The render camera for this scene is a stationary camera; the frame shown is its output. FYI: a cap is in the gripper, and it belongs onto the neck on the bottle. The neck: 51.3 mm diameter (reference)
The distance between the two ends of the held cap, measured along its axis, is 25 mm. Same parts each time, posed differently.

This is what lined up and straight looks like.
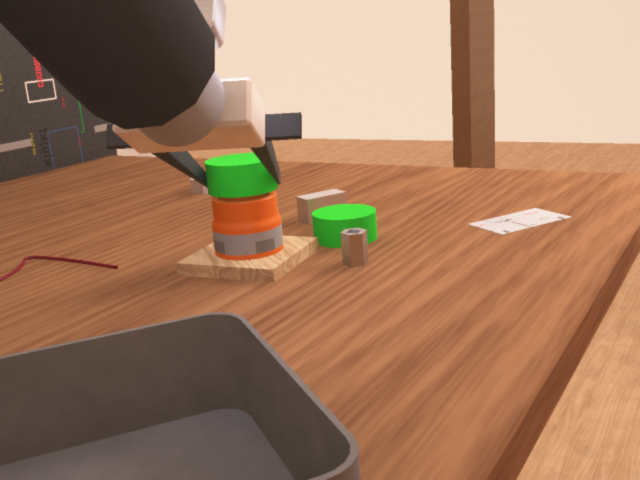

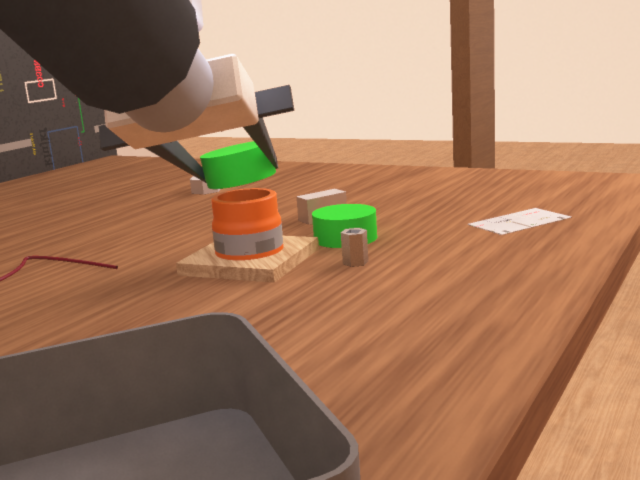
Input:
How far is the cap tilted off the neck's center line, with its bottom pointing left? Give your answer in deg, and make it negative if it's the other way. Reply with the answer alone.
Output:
-8

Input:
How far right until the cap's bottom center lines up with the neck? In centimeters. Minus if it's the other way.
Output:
0.01

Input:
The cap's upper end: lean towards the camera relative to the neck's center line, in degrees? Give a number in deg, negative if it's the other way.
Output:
-2
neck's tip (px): [243, 195]

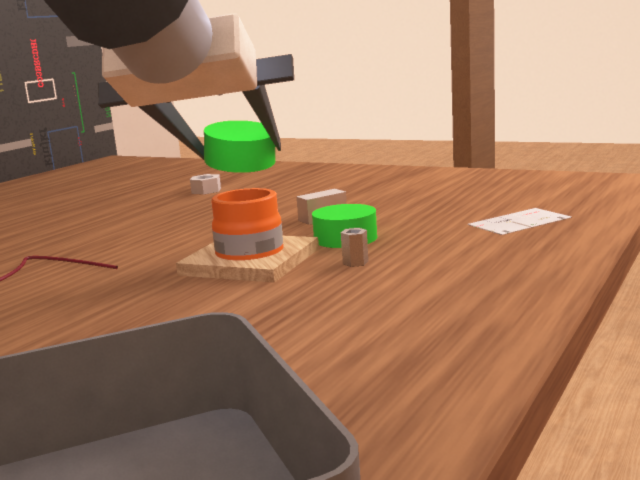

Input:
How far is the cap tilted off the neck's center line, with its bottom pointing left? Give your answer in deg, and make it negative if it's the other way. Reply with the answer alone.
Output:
6

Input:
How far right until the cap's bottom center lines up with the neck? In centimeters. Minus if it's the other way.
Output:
0.02

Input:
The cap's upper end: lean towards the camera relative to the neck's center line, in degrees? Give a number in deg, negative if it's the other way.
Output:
9
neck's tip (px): [243, 195]

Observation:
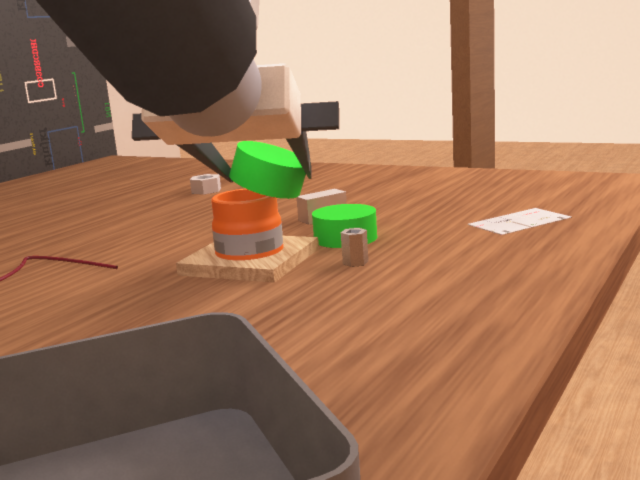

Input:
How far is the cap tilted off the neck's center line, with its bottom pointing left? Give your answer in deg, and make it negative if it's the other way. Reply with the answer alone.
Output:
20

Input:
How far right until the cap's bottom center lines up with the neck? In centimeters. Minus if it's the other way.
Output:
-1.69

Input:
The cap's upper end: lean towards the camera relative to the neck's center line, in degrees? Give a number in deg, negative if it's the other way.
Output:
6
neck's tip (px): [243, 195]

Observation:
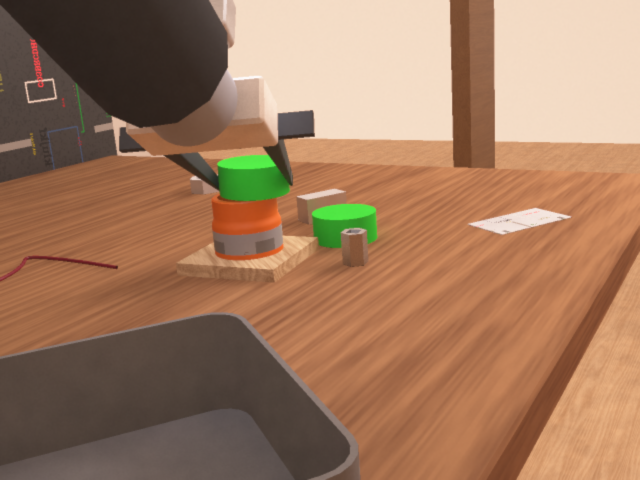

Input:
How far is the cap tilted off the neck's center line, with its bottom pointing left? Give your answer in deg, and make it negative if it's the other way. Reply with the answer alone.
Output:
2

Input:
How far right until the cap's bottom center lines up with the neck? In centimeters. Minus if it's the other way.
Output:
-0.89

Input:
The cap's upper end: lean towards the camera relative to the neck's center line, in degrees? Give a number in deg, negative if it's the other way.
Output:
1
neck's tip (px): [243, 195]

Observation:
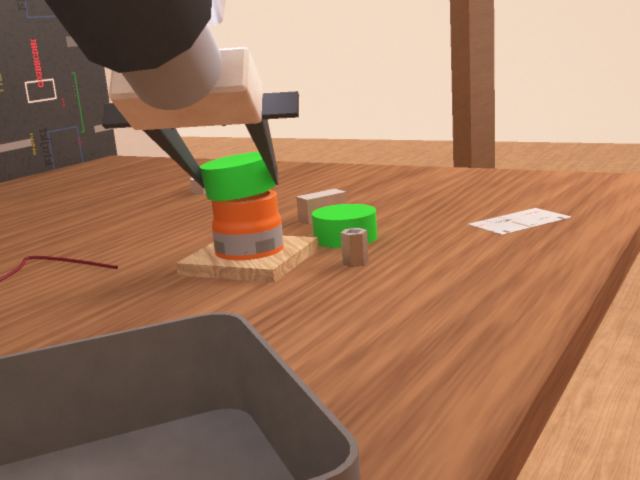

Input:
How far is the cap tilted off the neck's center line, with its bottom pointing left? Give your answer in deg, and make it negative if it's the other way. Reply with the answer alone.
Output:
-6

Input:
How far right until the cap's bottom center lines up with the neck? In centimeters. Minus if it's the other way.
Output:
0.13
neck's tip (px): [243, 195]

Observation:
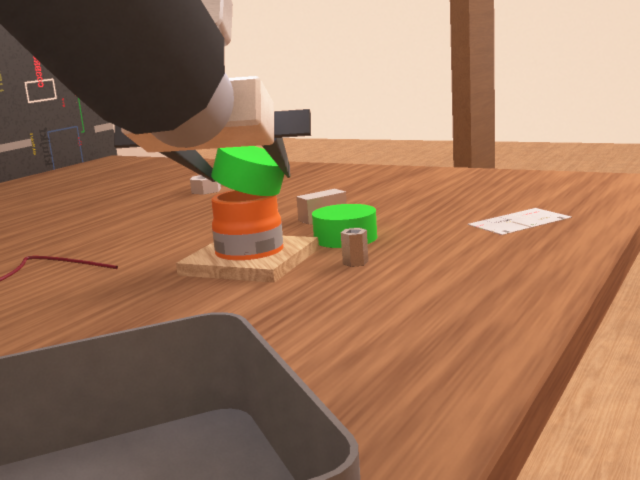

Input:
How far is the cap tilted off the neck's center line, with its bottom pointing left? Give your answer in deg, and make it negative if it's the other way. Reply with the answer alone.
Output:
19

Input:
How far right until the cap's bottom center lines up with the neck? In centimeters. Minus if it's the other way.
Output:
-0.25

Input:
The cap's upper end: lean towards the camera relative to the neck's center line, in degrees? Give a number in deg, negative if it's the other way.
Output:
5
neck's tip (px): [243, 195]

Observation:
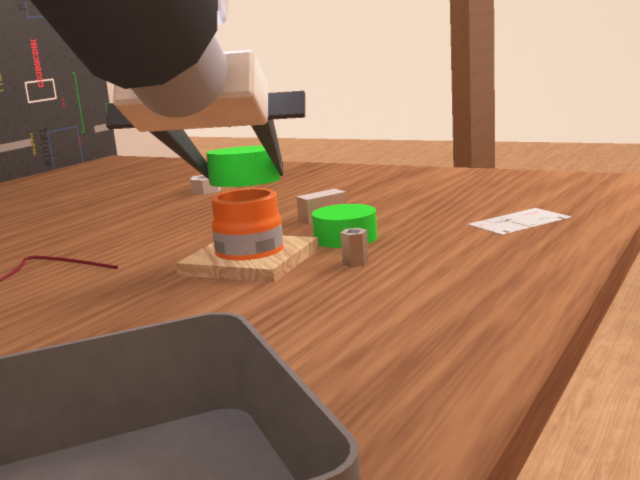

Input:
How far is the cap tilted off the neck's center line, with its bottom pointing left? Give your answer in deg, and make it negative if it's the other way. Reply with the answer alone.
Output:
1

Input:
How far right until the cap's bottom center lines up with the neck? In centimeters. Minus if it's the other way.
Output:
-0.21

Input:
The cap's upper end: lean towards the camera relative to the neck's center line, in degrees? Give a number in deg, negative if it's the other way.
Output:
-3
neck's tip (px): [243, 195]
